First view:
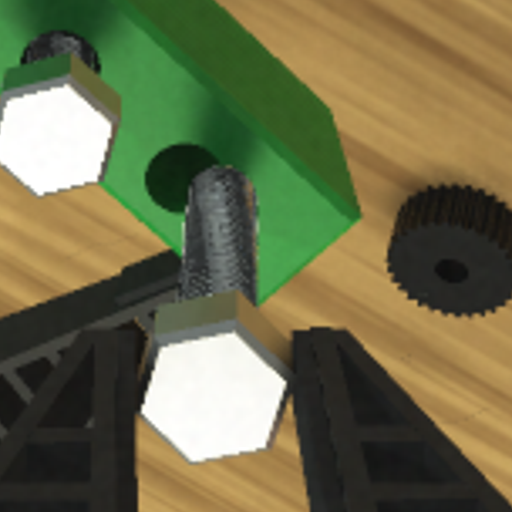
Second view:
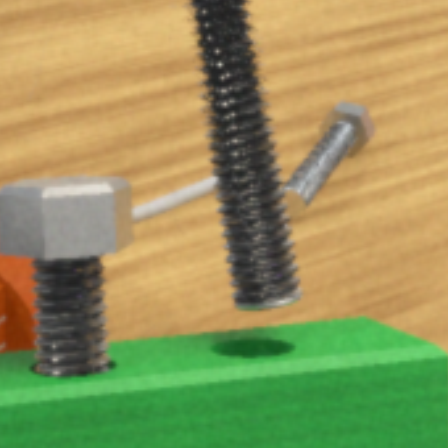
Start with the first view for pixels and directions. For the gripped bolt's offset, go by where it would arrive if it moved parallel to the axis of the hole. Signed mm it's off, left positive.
-5.2 mm
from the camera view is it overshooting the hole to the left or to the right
to the right
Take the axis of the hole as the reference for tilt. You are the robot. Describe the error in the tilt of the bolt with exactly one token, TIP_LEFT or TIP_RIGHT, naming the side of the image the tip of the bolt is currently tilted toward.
TIP_RIGHT
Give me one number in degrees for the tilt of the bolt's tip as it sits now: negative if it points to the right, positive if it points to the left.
-4°
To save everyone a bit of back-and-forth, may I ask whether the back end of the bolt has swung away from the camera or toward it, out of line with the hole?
Toward
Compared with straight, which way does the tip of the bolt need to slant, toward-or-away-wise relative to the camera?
Toward the camera
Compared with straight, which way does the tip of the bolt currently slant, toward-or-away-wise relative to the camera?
Away from the camera
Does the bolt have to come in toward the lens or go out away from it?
in
